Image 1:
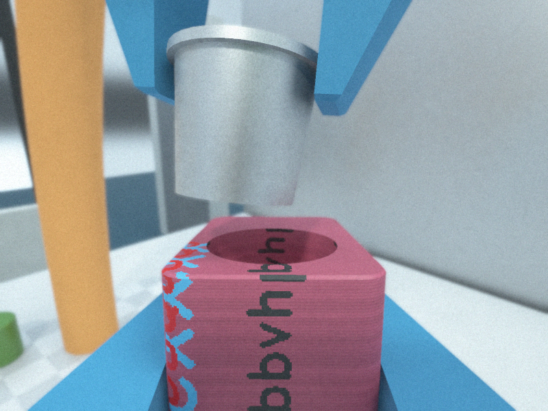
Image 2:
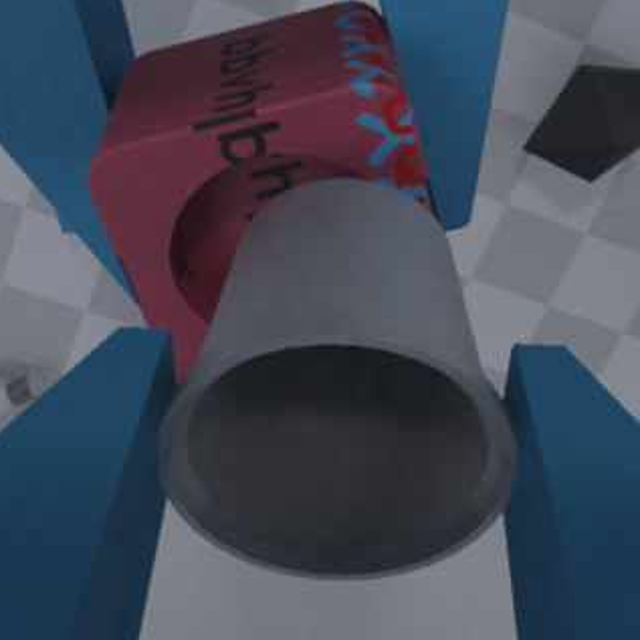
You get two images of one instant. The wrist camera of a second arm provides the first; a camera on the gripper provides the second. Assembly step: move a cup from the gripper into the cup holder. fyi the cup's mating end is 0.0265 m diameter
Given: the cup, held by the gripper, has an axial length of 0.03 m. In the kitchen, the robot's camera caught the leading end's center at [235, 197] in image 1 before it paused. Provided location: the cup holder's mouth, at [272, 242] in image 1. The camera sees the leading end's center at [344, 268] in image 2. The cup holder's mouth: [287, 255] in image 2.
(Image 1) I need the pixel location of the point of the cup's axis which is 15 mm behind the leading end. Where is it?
[242, 131]
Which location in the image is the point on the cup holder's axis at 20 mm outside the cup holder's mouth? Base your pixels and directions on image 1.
[272, 161]
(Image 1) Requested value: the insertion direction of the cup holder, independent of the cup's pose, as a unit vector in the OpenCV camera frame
[0.00, 0.99, 0.15]
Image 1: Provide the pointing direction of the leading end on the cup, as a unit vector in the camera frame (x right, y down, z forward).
[-0.11, 0.99, 0.10]
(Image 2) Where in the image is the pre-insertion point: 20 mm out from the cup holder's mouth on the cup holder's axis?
[288, 353]
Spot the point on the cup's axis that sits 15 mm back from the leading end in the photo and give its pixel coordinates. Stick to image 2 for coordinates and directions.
[341, 357]
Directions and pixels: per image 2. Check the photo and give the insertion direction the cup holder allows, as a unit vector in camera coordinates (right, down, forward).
[-0.07, -0.43, 0.90]
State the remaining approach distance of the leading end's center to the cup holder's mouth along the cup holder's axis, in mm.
11.8 mm
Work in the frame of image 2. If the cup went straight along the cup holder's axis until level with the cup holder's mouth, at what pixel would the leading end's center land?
[339, 217]
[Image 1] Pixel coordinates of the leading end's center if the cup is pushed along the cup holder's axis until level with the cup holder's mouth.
[236, 247]
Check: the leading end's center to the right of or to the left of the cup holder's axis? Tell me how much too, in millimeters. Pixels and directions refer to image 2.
right, 7.3 mm
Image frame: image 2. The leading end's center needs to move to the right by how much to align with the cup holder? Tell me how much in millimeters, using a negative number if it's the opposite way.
-7.3
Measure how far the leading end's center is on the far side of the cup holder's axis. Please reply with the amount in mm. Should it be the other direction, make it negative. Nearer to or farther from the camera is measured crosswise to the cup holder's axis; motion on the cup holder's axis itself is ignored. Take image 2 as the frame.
-5.6
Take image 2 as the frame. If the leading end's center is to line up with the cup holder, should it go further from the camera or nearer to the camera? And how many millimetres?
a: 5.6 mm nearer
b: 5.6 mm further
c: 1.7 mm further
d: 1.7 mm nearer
b
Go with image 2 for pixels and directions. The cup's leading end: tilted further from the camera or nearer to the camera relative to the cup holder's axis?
nearer
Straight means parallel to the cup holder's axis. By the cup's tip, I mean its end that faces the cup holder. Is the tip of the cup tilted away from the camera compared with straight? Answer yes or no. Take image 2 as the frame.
no
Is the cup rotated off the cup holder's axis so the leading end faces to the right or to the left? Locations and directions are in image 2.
right
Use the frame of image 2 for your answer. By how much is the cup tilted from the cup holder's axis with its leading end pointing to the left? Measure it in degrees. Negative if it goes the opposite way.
-5
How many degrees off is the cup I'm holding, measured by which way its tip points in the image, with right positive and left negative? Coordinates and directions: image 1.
-6°
